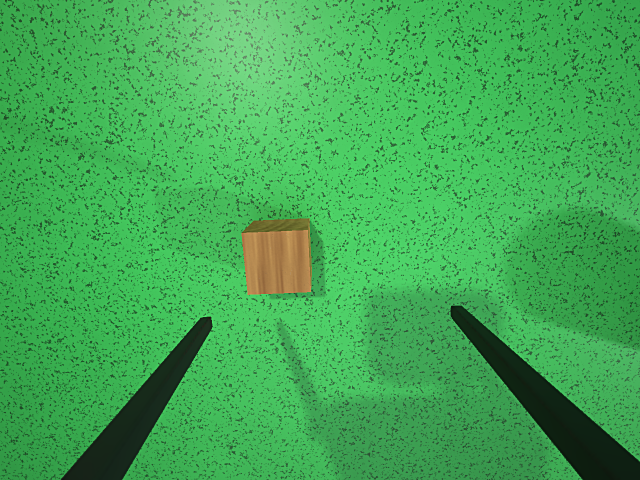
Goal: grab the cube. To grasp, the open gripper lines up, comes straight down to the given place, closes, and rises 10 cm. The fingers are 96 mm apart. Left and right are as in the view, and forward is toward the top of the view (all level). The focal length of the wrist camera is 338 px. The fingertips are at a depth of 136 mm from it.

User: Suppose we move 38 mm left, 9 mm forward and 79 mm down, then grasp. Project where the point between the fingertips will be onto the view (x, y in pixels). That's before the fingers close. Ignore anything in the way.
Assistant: [265, 244]

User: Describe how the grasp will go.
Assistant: It's held firmly, and lifts cleanly.

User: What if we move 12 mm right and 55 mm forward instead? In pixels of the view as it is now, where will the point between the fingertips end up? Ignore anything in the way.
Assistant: [364, 176]

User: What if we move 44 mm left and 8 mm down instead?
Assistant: [226, 307]

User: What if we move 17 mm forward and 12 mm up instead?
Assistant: [334, 287]

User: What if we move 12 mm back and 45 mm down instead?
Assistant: [327, 298]

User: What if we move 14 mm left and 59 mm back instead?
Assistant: [298, 438]

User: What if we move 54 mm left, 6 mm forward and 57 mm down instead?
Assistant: [229, 259]

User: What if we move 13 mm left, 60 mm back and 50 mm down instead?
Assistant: [304, 371]

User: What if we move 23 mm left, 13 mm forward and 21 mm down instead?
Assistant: [279, 270]
